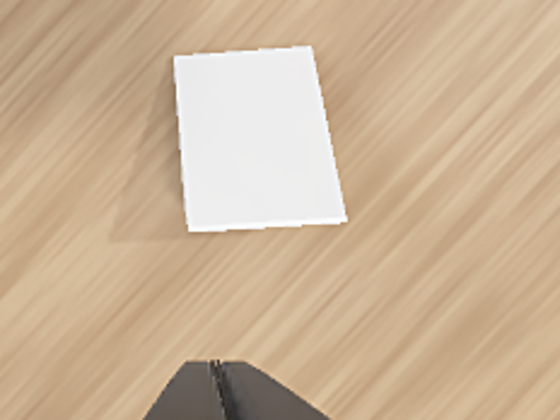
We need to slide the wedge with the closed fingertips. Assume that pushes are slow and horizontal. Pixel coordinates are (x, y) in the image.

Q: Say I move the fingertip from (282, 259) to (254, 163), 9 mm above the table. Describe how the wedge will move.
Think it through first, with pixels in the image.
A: In the image, it goes mostly up.
The center of mass is at (253, 154).
The push's line passes through the center of mass.
Pushing up, through the center of mass, slides it with almost no turn.
Answer: It slides along with almost no turn.
